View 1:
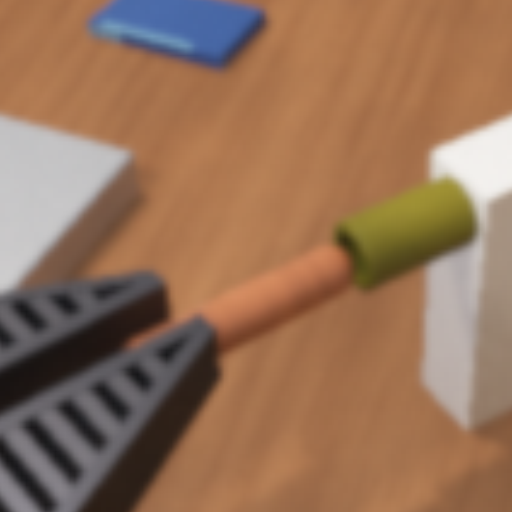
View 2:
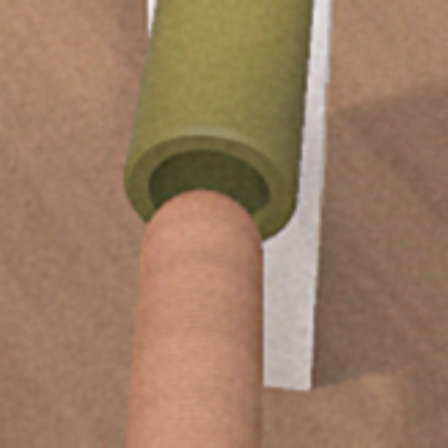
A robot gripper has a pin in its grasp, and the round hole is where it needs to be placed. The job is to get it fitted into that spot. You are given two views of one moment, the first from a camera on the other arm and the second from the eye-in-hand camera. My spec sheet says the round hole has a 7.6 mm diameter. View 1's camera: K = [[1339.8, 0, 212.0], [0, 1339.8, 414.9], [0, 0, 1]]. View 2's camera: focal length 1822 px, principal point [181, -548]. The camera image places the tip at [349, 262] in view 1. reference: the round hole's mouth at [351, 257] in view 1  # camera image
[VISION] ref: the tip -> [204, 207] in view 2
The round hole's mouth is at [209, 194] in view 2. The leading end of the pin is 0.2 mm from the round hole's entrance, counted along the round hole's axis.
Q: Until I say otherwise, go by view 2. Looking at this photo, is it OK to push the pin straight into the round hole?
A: Not yet. Tilt the pin's tail end 4° to the left, pivoting on its tip. Shift the pin 1.0 mm toward the viewer. Then push it straight in.
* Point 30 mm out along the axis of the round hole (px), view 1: [165, 341]
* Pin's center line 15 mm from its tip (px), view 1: [263, 305]
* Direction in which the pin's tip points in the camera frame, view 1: [0.83, -0.44, 0.33]
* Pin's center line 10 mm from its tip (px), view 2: [198, 350]
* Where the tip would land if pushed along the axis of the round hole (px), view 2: [204, 204]
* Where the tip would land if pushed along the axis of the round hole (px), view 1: [350, 261]
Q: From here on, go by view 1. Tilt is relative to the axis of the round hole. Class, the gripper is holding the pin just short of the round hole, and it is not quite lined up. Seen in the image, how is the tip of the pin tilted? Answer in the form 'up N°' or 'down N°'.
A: up 2°
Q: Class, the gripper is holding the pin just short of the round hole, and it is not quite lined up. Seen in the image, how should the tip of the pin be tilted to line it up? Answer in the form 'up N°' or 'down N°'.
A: down 2°
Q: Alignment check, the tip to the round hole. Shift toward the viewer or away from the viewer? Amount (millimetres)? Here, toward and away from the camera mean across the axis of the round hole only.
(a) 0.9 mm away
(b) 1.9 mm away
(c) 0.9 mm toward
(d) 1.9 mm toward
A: c
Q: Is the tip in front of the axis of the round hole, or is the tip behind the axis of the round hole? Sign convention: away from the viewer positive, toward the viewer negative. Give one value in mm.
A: +0.9
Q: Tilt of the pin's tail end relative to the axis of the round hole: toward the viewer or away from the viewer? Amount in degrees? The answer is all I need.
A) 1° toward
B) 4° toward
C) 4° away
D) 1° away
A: B
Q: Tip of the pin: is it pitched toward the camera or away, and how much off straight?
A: Away, 4°
